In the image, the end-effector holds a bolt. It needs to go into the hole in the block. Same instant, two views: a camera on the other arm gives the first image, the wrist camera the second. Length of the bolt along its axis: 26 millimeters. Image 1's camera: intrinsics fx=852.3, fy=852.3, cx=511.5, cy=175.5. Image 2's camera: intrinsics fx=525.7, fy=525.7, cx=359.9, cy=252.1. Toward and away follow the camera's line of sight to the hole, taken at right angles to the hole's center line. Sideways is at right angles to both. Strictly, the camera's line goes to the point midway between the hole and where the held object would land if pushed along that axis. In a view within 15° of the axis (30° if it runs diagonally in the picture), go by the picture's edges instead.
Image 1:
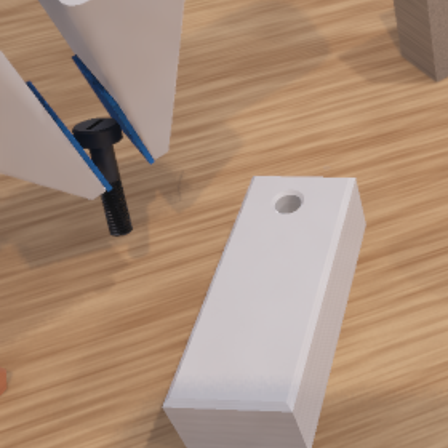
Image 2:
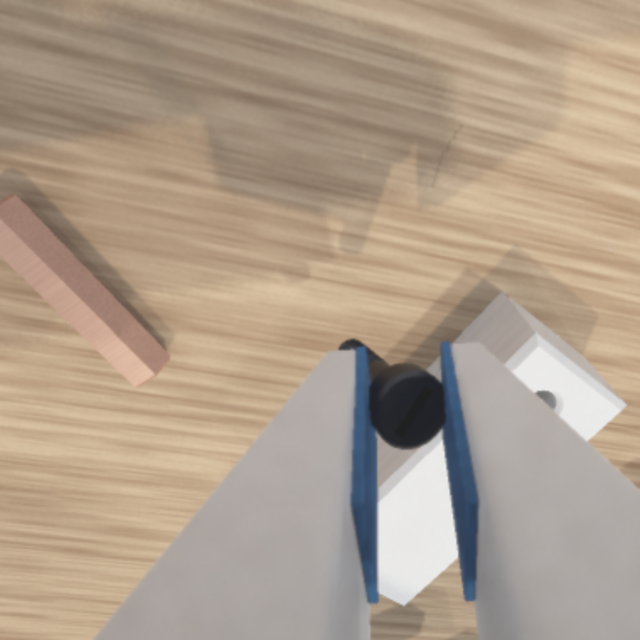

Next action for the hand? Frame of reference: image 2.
Swing the bolt's tail end 17.2° left and 10.1° to the far side, pivoting on its tip. Move the bolt 26 mm right and 26 mm to the far side. Then slide it straight in.
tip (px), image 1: [121, 231]
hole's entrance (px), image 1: [287, 201]
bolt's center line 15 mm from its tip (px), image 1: [107, 171]
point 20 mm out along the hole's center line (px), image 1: [267, 138]
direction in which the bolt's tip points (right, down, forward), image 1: [0.02, 0.91, 0.41]
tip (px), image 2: [351, 352]
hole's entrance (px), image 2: [542, 407]
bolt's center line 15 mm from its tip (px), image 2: [381, 381]
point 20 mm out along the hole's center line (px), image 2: [599, 494]
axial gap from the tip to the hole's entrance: 1 mm
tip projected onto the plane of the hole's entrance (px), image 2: [350, 349]
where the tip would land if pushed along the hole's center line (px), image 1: [122, 234]

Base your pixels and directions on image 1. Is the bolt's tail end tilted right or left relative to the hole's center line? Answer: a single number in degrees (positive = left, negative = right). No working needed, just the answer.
-9.9

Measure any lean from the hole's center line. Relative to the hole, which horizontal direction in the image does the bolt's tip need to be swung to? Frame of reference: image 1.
Right
